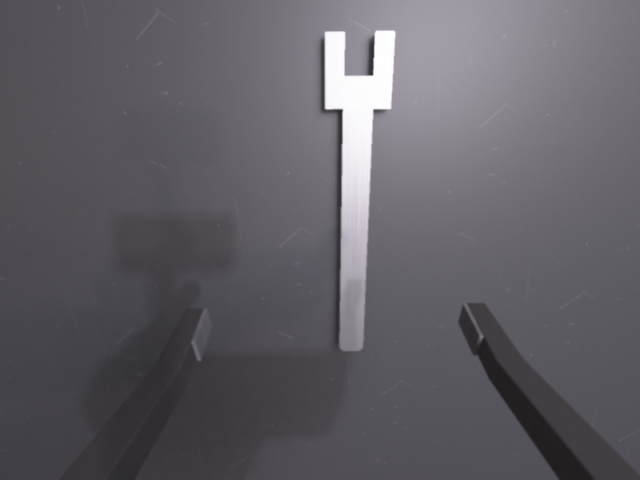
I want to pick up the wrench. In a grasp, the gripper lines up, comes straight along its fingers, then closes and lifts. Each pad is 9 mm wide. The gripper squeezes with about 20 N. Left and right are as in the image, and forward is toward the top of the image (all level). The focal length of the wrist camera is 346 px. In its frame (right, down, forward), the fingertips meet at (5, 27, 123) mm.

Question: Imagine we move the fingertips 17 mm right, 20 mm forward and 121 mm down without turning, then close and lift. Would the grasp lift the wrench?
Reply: Yes.
